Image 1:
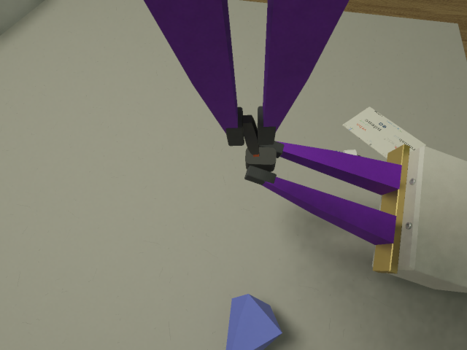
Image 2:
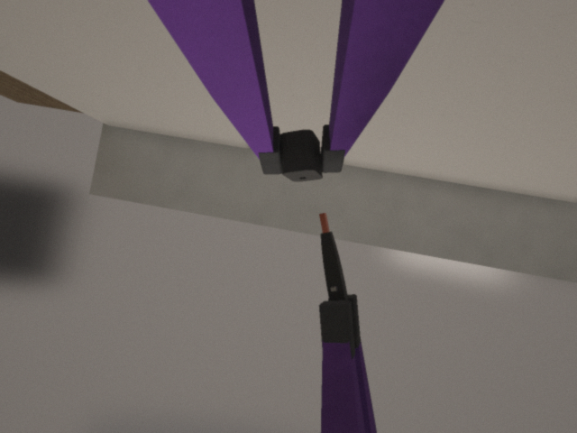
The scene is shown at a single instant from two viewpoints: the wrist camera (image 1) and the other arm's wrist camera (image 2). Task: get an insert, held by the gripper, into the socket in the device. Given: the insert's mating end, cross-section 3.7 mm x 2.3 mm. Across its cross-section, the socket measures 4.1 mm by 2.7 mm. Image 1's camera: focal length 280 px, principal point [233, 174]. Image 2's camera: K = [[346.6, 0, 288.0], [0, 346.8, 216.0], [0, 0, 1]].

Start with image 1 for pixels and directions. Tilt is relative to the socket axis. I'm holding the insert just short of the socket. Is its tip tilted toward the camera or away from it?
Away from the camera.
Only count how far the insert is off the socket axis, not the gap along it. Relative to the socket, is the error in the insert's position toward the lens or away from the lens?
Toward the lens
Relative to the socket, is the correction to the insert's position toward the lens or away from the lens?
Away from the lens
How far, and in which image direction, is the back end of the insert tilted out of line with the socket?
4.5° to the left
